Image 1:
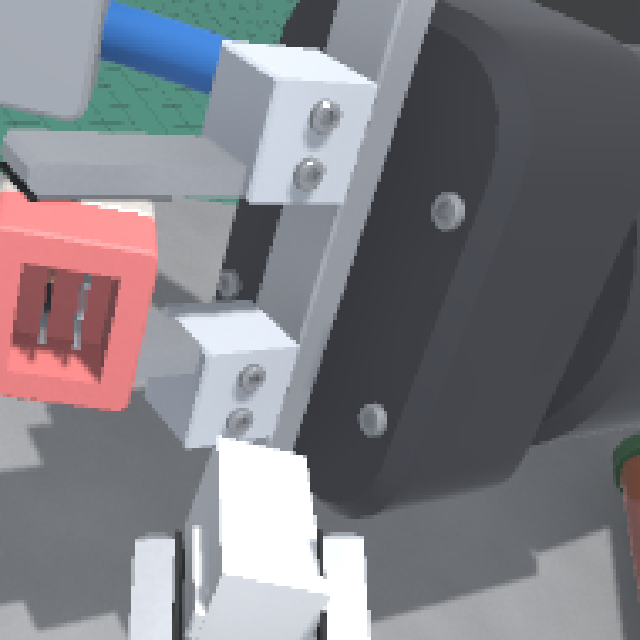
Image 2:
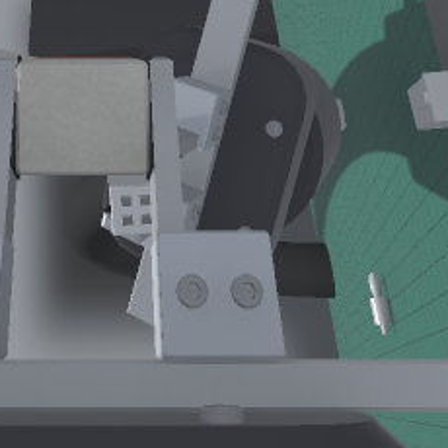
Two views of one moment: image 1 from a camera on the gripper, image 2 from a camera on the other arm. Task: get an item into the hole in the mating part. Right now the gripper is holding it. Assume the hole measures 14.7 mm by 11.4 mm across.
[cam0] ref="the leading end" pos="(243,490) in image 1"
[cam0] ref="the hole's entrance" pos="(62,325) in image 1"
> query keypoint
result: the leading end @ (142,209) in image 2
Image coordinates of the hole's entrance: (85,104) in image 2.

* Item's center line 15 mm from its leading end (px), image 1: (249,575)
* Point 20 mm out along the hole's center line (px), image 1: (57,418)
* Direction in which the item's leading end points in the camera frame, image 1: [-0.04, -0.56, 0.83]
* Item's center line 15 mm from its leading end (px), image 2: (139,189)
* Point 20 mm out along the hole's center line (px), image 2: (86,97)
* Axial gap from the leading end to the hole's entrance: 11.2 mm
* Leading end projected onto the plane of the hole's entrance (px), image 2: (146,224)
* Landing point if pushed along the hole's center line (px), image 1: (234,437)
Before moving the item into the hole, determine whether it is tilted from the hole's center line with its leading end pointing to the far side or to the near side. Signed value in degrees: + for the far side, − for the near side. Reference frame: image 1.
-1
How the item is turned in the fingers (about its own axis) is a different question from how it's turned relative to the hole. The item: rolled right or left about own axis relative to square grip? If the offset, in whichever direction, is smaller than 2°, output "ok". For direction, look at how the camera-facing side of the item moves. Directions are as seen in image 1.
Right
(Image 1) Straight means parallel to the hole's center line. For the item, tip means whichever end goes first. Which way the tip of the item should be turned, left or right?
It should be turned to the left.
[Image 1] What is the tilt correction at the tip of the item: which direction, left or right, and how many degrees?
Left, 4°
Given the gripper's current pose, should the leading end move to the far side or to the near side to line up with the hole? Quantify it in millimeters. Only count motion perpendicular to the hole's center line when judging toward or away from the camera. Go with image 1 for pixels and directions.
Near side, 18.3 mm
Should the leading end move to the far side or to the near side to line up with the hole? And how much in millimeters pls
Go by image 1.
Near side, 18.3 mm
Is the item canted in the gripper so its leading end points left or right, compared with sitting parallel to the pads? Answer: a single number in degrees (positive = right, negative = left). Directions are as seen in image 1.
-3
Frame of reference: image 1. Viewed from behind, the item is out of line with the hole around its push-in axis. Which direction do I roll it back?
Counterclockwise
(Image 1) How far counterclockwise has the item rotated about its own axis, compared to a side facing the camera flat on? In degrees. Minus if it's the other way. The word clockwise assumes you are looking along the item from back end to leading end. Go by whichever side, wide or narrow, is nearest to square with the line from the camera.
-20
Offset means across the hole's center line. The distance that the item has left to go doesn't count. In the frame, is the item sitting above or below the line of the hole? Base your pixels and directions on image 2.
Below
